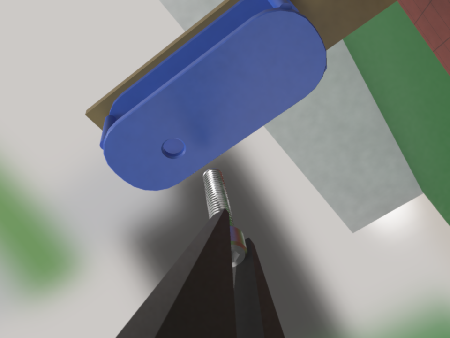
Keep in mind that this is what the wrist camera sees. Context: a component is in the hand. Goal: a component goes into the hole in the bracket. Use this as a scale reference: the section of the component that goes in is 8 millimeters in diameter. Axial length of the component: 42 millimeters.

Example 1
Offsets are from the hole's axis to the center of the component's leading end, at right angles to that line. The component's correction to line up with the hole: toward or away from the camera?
Toward
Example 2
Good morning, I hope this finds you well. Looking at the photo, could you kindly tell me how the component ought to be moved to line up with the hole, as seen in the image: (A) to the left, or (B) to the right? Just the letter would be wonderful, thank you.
A
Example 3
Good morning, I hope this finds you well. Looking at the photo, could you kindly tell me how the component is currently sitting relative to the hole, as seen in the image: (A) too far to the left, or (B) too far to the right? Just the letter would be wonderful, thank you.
B
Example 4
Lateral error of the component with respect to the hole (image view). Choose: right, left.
Right
